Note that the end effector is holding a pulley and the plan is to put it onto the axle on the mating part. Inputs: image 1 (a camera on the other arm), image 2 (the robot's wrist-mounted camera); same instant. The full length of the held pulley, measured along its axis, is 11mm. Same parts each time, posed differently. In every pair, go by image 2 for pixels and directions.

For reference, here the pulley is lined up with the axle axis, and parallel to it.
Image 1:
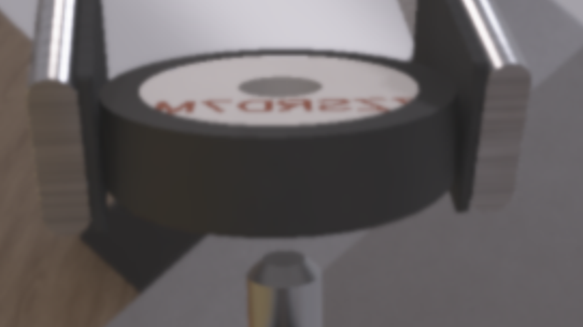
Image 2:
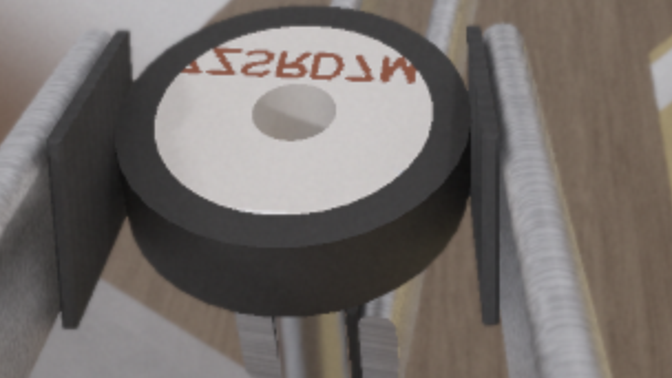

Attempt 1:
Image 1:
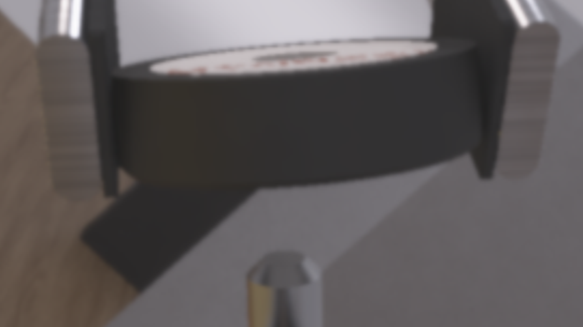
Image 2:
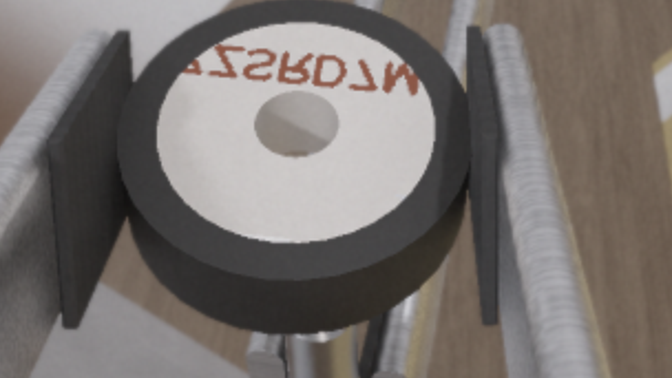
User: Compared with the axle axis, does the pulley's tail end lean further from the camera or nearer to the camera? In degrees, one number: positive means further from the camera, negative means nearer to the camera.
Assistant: -9
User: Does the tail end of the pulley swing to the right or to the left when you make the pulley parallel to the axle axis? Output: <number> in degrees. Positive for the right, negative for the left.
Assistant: -2
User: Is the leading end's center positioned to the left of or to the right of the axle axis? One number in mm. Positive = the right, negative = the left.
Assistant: -1.4
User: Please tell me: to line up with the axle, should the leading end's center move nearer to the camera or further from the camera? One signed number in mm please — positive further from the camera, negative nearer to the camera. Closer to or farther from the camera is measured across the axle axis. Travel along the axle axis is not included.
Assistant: -5.1
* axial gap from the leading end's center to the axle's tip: 14.4 mm

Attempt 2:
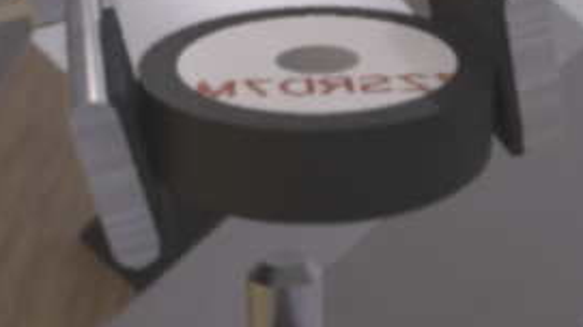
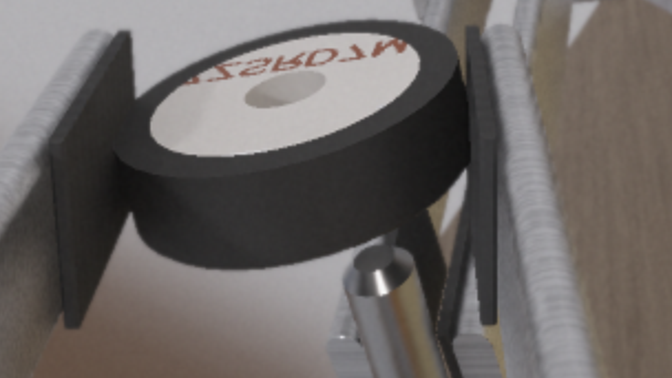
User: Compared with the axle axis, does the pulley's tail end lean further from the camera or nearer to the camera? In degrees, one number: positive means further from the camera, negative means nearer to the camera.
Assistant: 6
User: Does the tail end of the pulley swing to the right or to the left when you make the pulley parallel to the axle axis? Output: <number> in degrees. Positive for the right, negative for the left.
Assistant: -3
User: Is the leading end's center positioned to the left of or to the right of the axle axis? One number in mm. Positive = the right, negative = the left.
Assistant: -4.5
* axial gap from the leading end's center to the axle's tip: 13.3 mm

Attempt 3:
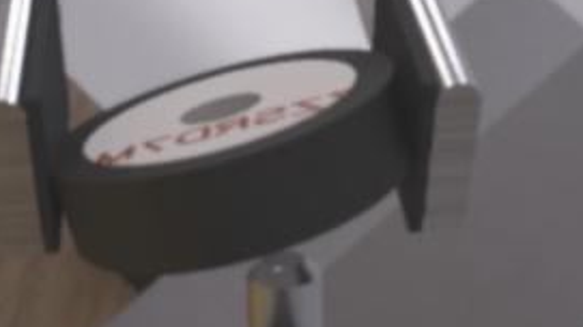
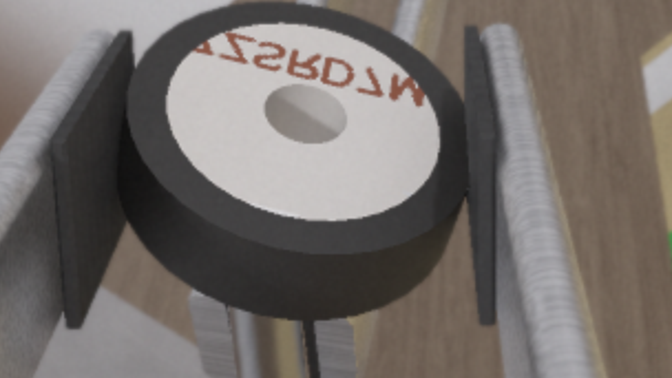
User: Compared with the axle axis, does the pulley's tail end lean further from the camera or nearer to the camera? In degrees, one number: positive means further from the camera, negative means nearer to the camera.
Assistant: -3
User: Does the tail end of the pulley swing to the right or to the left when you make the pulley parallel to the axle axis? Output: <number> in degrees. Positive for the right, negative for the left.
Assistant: -14
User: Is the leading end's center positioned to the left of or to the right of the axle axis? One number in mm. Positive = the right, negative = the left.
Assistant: 4.2
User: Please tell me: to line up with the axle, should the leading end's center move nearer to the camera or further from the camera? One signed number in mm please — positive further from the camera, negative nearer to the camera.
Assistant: -0.5
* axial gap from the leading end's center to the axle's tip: 8.4 mm
